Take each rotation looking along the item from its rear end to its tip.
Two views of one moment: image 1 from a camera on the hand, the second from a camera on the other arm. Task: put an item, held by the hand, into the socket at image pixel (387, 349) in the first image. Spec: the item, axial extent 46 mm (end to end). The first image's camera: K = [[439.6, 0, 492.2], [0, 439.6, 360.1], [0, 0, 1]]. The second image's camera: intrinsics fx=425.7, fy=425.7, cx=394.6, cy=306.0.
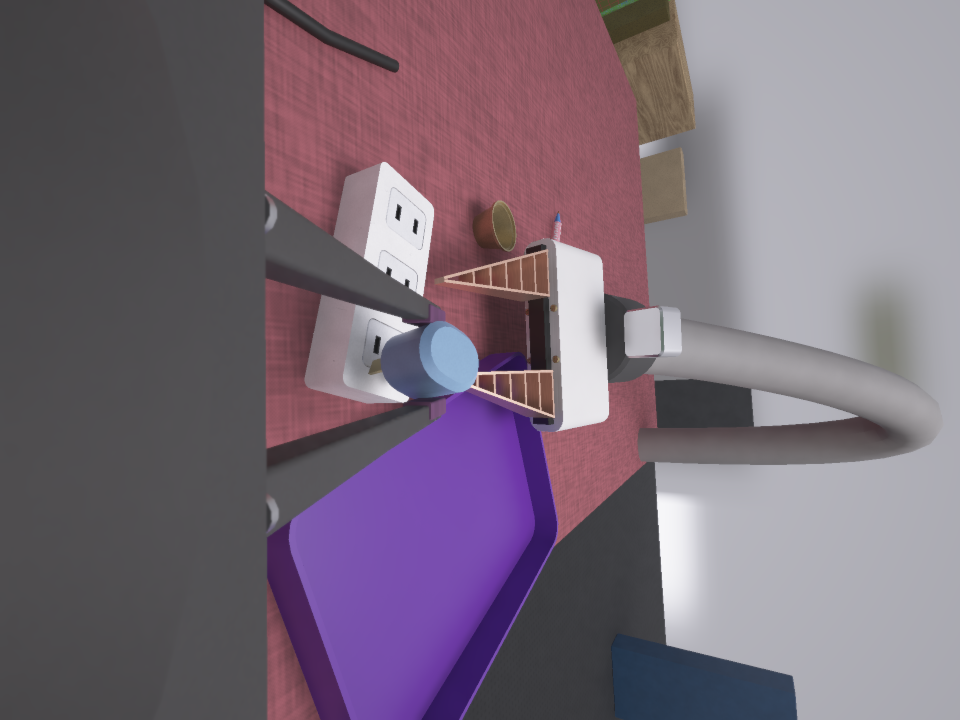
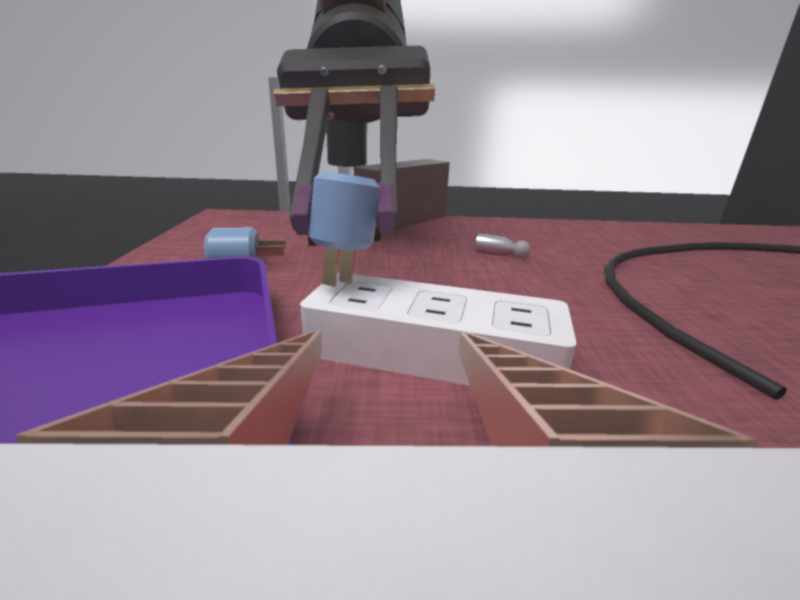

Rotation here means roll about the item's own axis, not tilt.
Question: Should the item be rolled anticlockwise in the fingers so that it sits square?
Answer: yes
